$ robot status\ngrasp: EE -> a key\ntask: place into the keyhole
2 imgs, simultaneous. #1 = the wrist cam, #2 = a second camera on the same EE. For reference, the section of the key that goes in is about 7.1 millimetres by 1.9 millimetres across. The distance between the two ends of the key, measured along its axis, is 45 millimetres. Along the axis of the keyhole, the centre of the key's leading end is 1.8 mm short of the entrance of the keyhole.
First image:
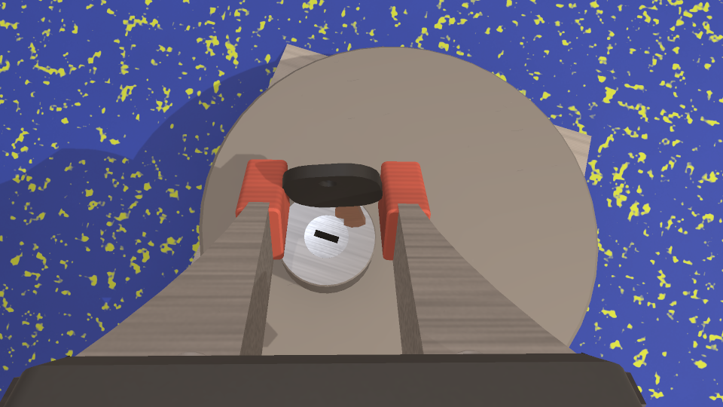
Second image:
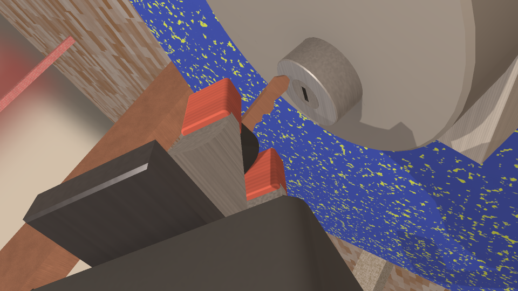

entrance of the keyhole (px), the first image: (326, 236)
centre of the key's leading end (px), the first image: (354, 224)
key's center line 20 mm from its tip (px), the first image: (343, 204)
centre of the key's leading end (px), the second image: (286, 77)
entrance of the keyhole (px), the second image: (305, 94)
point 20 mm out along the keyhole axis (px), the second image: (264, 130)
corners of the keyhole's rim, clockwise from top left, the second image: (301, 86), (305, 88), (309, 102), (305, 99)
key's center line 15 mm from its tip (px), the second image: (260, 110)
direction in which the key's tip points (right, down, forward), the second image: [0.62, -0.78, 0.11]
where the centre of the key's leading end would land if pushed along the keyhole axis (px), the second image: (290, 74)
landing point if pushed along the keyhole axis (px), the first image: (354, 226)
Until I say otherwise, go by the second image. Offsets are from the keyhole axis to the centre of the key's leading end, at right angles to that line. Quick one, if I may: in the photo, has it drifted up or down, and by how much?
Up, 8.8 mm
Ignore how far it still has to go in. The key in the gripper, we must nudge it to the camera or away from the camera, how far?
Away from the camera, 1.6 mm.
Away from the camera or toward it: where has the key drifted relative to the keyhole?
Toward it
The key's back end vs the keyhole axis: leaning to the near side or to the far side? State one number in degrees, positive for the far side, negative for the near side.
4.6
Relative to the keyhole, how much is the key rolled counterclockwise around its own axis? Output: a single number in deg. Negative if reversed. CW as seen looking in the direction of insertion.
17.8
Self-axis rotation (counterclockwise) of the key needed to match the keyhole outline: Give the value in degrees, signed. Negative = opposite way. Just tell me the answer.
-17.8
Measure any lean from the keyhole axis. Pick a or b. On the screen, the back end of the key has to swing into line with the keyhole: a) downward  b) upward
b
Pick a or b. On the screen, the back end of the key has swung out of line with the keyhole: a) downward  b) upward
a
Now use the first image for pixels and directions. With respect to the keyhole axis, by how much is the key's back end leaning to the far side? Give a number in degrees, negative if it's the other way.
-2.2
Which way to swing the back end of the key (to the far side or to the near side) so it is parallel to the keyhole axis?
far side
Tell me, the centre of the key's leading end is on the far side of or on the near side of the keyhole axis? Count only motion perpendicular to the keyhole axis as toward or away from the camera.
far side
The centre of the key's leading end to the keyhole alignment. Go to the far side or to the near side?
near side
